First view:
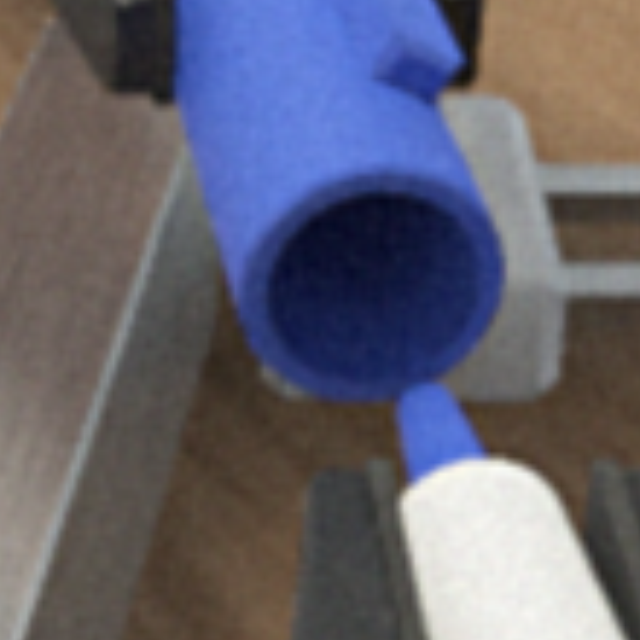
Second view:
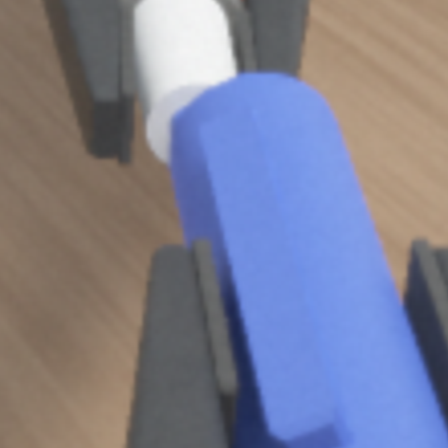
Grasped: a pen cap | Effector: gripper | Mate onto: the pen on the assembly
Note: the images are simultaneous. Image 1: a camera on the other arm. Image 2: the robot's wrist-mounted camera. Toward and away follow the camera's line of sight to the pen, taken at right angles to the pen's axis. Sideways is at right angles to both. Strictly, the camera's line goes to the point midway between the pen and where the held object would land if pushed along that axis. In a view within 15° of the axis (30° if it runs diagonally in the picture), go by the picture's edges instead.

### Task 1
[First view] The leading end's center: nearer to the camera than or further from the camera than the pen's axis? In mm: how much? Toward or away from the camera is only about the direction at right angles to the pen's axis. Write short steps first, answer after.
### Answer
The first view: leading end at (373, 289), pen at (425, 407)
The second view: leading end at (253, 147), pen at (211, 199)
Let g be the gap along the axis, d the offset away from the first view's camera, and s the offset to the right in the first view
s ≈ -0.4 mm
In the first view it looks 5.5 mm out along the axis: 0.54 g - 0.84 d = 5.5
In the second view it looks -2.9 mm out along the axis: 0.51 g + 0.7 d - 0.5 s = -2.9
Solving: g = 1.5 mm, d = -5.6 mm
Final answer: 5.6 mm nearer
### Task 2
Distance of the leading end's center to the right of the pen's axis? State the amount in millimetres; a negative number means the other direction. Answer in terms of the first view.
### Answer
-0.4
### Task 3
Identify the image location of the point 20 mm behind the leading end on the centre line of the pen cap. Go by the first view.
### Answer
(299, 95)
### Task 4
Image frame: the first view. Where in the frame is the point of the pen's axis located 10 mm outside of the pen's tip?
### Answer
(385, 298)
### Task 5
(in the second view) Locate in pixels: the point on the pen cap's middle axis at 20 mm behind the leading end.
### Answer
(298, 309)
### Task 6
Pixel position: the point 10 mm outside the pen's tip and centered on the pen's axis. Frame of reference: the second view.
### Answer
(227, 276)
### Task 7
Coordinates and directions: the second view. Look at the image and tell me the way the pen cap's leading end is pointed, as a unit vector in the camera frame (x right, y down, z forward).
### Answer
[-0.04, -0.52, 0.85]
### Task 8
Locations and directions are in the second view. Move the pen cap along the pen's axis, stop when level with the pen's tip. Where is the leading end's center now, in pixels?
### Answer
(250, 136)
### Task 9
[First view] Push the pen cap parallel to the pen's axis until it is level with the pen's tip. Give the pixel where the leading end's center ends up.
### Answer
(379, 306)
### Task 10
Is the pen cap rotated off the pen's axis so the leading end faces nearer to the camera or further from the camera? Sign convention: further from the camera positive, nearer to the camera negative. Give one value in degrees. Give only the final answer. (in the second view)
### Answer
0
